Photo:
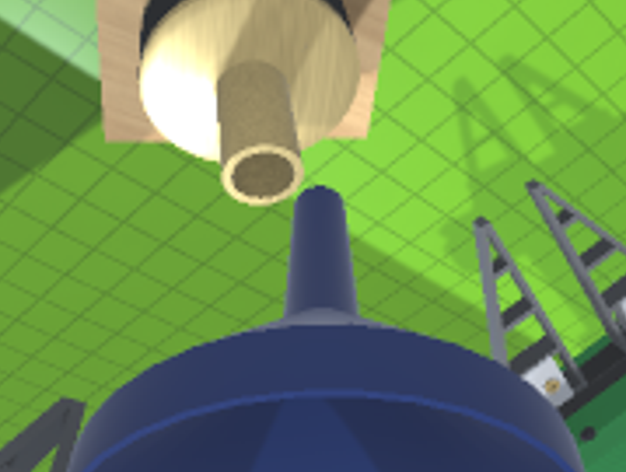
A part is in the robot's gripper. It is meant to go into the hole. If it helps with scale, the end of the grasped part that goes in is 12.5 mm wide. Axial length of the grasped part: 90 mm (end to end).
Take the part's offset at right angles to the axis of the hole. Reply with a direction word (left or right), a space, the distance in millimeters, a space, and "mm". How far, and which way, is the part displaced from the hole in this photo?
right 10.4 mm
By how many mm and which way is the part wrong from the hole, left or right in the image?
10.4 mm right
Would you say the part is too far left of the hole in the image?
No
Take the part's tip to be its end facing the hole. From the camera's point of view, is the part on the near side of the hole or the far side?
The near side.
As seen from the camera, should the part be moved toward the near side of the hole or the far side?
far
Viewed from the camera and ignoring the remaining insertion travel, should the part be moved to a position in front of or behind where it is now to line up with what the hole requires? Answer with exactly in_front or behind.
behind
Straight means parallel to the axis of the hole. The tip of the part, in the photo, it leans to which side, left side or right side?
right
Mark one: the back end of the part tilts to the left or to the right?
left
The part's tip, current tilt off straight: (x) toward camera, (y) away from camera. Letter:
y
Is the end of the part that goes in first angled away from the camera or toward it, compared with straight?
away
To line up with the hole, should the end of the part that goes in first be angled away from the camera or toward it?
toward
